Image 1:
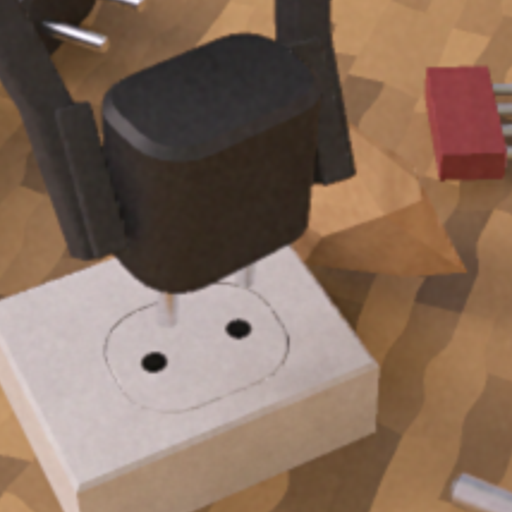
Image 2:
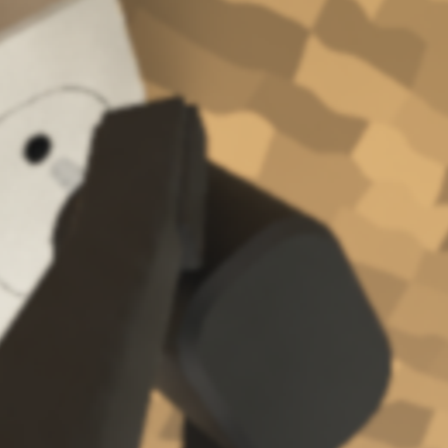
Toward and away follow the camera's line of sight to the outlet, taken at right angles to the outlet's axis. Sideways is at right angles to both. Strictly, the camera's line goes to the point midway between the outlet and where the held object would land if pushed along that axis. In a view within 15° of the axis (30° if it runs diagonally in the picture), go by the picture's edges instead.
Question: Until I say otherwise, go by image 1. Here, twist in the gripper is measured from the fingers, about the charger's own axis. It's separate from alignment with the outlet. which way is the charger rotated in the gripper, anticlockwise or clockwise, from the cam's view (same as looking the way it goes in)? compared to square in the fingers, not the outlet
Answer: anticlockwise

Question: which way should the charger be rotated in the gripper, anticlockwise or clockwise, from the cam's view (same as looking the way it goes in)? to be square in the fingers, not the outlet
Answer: clockwise

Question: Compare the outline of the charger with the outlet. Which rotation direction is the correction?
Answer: Clockwise

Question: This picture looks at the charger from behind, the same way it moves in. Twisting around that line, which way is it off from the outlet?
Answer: Counterclockwise.

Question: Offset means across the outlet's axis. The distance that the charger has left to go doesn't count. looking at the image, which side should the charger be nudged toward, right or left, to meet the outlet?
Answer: left

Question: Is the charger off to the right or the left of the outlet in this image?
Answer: The right

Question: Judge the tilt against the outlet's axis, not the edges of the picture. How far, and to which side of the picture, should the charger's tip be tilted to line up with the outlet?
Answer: 4° to the right

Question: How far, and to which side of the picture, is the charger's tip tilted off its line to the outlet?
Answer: 4° to the left

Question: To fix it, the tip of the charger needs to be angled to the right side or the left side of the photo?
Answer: It needs to be angled to the right side.

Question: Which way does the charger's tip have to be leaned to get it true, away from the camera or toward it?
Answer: Away

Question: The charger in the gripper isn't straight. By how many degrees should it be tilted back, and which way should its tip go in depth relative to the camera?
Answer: 2°, tip away from the camera
